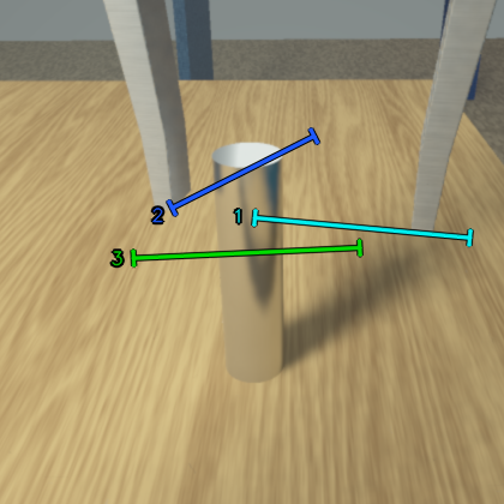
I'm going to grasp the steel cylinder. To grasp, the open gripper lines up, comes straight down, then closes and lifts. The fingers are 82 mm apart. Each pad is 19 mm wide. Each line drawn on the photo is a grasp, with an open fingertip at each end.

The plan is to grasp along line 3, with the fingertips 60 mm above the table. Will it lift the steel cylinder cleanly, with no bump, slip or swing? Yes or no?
Yes
